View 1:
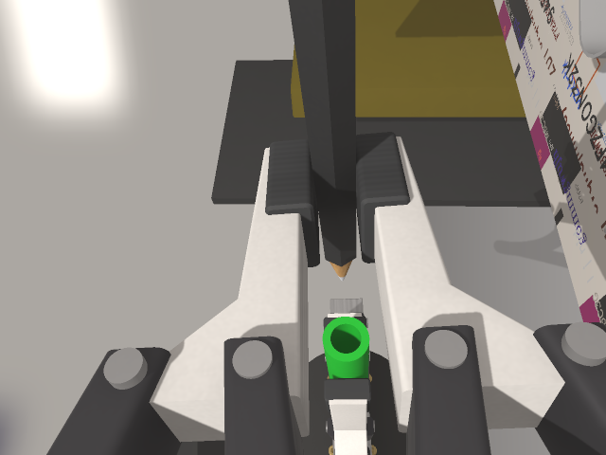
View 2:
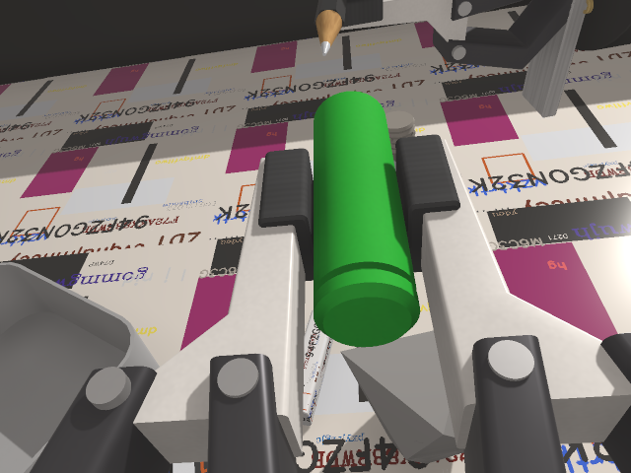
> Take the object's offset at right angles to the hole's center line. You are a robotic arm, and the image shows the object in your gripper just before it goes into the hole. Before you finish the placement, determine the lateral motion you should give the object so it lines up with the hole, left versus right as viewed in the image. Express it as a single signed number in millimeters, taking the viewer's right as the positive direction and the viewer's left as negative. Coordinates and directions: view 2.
+5 mm

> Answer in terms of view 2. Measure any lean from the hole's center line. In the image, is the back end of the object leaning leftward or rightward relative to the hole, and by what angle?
Rightward, 5.0°
